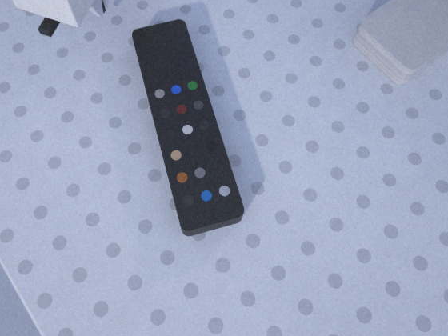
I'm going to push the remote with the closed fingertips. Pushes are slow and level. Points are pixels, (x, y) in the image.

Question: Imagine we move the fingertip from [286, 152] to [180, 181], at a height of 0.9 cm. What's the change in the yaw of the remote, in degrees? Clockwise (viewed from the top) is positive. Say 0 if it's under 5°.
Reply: 24
